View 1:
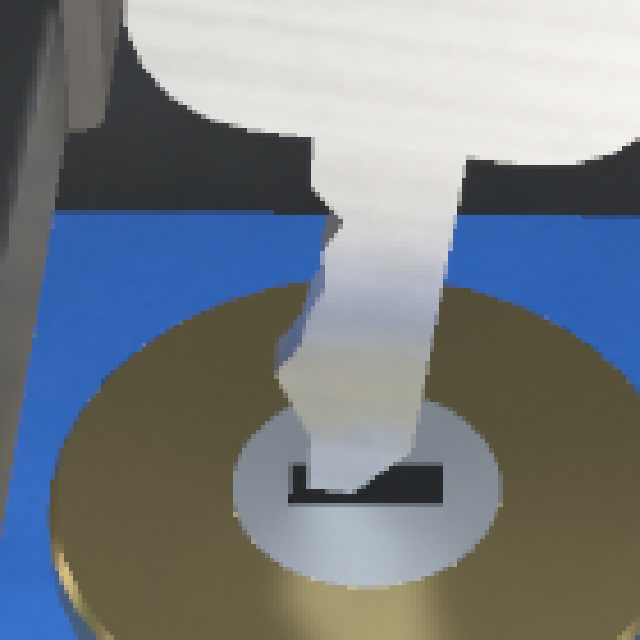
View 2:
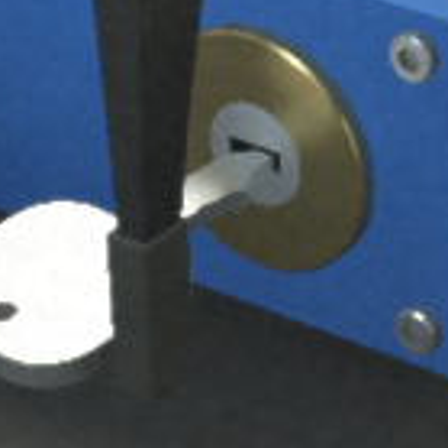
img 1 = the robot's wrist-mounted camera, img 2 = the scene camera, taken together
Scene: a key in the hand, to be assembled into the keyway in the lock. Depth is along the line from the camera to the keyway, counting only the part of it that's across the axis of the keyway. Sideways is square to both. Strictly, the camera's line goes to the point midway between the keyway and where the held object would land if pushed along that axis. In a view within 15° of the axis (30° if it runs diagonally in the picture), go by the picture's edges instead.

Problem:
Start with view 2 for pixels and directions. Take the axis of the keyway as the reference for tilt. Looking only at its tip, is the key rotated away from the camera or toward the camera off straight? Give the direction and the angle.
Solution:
Toward the camera, 9°
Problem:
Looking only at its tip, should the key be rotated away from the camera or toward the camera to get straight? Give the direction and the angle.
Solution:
Away from the camera, 9°
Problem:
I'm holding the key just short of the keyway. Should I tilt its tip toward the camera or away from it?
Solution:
Away from the camera.
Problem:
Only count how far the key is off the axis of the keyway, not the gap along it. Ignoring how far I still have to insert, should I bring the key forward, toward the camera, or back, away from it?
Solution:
I should bring it back.
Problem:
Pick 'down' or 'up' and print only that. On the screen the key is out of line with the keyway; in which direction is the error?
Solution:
down
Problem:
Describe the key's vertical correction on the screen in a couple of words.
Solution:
Move it up
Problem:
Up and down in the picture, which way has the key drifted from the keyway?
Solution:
Down
